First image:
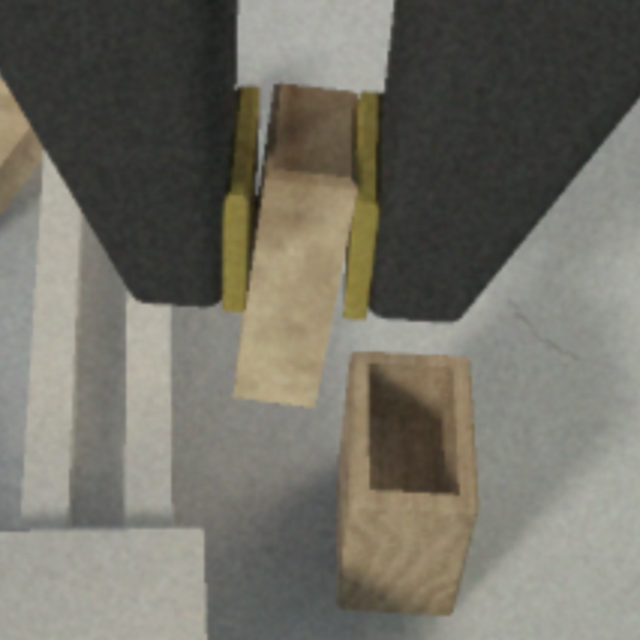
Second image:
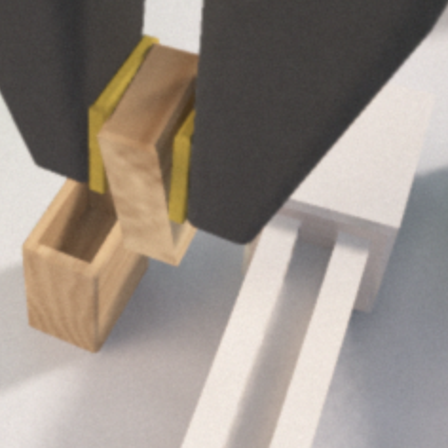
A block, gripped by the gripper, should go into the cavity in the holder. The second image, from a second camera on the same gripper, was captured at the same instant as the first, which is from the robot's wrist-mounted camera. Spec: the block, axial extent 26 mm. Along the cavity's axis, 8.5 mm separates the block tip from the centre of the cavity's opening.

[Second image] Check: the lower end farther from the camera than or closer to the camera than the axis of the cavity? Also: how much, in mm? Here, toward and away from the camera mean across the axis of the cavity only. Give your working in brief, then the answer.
The second image: lower end at (175, 215), cavity at (88, 214)
The first image: lower end at (276, 355), cavity at (412, 426)
Let g be the gap along the axis, d the offset away from the second image's camera, and s the offset to the right in the second image
s ≈ 12.1 mm
In the second image it looks -0.3 mm out along the axis: 0.64 g + 0.77 d - 0.05 s = -0.3
In the first image it looks 4.5 mm out along the axis: 0.61 g - 0.67 d - 0.43 s = 4.5
Solving: g = 8.5 mm, d = -6.7 mm
So: closer, 6.7 mm

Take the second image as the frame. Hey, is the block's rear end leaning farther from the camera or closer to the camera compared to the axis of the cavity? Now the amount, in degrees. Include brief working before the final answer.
Lower end at (175, 215)
20 mm back along its center line: (159, 124)
If it were straight, that would be at (184, 108)
The difference has a component of 13.7 px closer to the camera
At about 5.97 px/mm, that's 13.7 / 5.97 = 2.3 mm
Its rear end leans asin(2.3 / 20) = 7° that way, so its lower end points farther from the camera
So: closer, 7 degrees
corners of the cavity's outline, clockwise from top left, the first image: (368, 362), (452, 366), (459, 495), (369, 490)
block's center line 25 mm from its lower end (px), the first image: (313, 136)
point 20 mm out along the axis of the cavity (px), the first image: (435, 291)
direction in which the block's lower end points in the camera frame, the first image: [-0.06, 0.75, 0.66]
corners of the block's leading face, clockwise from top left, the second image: (175, 169), (218, 183), (175, 263), (131, 248)
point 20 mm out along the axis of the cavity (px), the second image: (87, 116)
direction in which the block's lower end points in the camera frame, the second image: [0.20, 0.53, 0.82]
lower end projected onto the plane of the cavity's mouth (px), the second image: (172, 254)
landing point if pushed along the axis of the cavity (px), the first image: (273, 408)

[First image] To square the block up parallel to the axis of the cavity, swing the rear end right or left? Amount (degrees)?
left, 4 degrees

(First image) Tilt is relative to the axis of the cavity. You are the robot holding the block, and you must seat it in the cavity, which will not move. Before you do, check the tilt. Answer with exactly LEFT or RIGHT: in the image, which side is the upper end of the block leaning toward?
RIGHT
